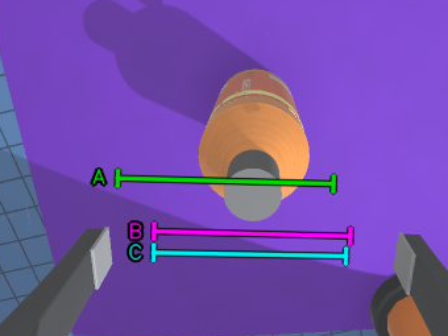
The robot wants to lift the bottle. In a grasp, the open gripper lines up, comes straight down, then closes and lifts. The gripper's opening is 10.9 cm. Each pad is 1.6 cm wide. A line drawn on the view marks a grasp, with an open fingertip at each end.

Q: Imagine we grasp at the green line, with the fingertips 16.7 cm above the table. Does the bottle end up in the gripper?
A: Yes.
